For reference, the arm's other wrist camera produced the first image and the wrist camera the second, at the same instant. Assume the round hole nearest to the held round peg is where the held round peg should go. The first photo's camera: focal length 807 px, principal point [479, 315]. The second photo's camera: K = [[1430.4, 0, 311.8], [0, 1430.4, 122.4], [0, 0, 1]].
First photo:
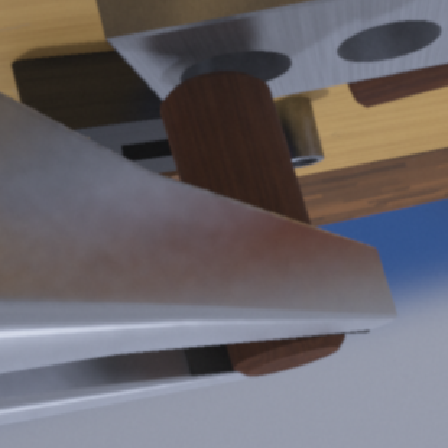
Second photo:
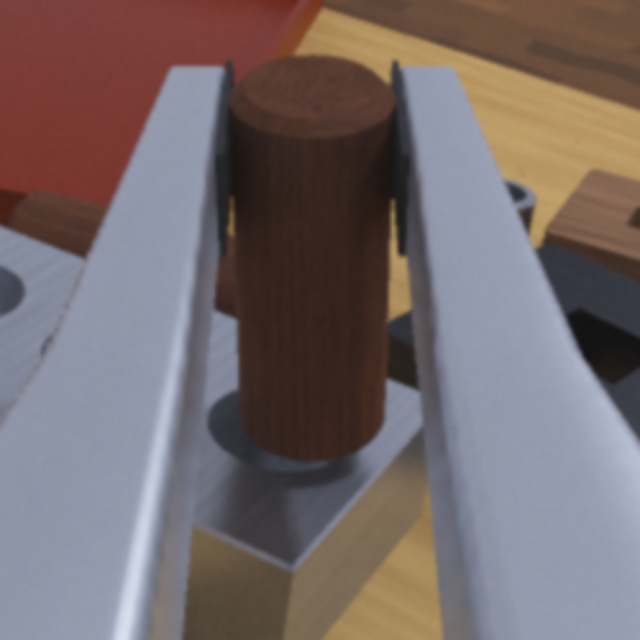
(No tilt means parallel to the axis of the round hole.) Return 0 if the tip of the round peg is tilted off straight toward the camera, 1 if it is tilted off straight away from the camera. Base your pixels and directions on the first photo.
1
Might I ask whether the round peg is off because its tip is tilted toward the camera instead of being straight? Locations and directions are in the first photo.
No
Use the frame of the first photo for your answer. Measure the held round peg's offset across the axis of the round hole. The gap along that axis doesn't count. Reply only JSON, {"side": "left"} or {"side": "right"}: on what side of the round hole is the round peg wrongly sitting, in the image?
{"side": "left"}
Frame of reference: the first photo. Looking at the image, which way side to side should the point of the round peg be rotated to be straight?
Right
